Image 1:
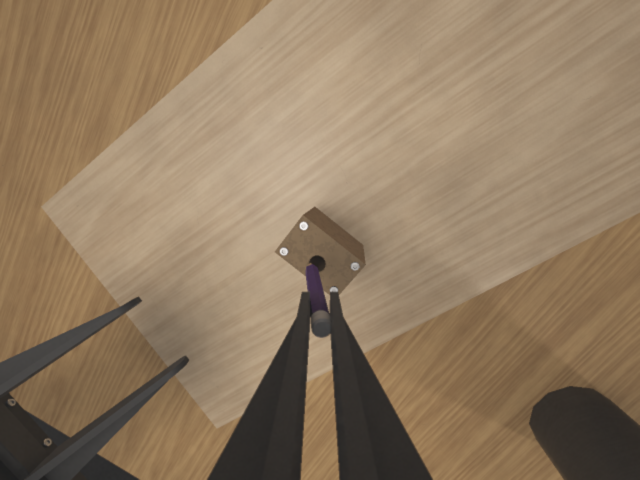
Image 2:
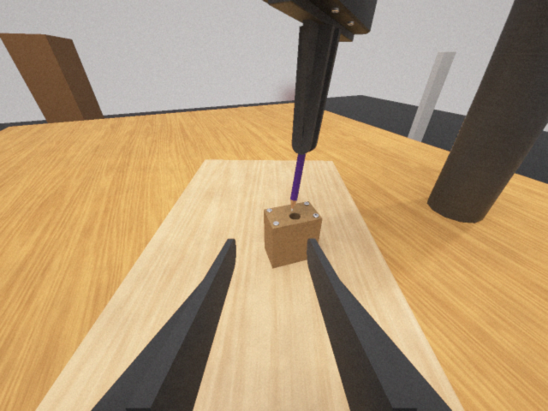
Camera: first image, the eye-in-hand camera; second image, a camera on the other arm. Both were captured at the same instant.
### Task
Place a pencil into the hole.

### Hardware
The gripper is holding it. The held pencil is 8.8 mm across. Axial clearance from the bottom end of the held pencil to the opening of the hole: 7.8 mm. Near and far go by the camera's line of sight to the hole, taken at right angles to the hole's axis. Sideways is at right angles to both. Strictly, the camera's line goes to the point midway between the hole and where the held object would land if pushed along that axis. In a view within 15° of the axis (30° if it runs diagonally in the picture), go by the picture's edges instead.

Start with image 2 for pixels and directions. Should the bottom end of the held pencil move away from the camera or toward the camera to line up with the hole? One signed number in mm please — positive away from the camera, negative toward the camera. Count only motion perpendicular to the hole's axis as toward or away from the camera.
2

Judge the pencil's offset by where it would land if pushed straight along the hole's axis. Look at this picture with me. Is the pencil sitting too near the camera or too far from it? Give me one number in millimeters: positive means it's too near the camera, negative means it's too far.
+2 mm

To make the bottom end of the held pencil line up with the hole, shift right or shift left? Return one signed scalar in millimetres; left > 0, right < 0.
-4

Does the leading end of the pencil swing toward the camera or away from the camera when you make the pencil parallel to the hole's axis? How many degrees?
10 degrees away

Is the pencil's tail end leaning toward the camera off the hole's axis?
No
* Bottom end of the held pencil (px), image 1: [310, 263]
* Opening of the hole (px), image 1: [317, 264]
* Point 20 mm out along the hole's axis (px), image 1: [313, 272]
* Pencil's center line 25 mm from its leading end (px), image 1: [312, 275]
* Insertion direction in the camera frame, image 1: [0.12, -0.21, 0.97]
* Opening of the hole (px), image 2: [294, 215]
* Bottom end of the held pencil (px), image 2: [291, 211]
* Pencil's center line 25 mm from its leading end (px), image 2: [295, 190]
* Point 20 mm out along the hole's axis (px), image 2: [296, 201]
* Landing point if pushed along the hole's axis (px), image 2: [291, 216]
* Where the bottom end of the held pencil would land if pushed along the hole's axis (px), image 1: [311, 260]

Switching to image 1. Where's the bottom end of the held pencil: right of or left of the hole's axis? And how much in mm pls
5 mm left

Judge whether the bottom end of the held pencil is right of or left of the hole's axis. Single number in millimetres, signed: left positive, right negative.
5

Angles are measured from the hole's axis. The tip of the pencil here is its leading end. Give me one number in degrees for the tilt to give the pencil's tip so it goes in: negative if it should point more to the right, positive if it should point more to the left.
-11°

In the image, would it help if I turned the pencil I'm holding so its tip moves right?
Yes
